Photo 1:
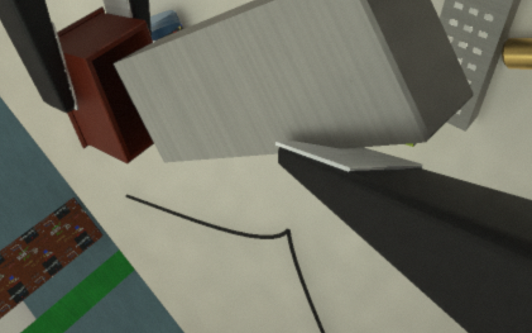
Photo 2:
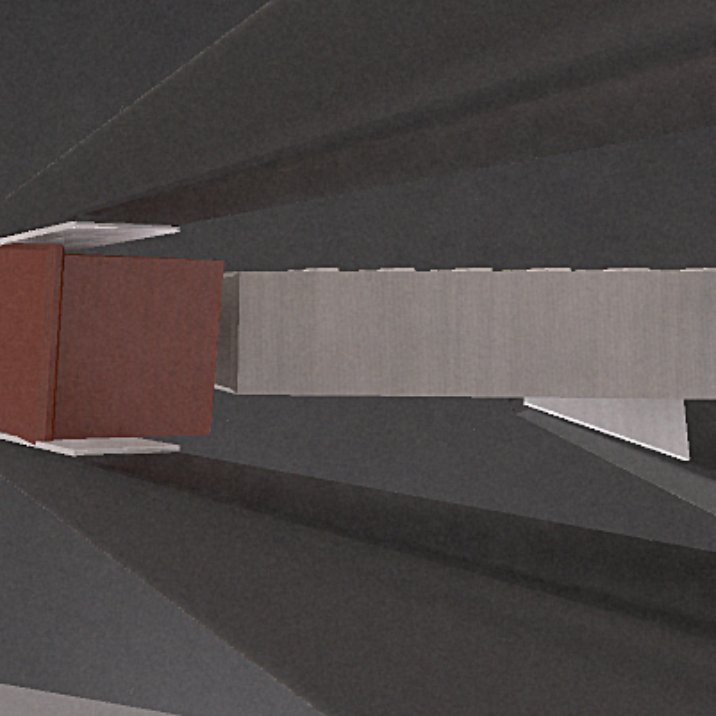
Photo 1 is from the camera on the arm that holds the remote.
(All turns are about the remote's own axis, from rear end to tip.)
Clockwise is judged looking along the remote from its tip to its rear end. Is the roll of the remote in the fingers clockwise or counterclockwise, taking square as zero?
clockwise
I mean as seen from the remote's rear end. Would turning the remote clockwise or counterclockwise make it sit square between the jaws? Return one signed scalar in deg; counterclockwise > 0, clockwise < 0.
-26
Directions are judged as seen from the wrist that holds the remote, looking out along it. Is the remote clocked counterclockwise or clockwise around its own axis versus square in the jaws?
counterclockwise
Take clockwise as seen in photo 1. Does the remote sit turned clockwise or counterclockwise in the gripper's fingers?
counterclockwise
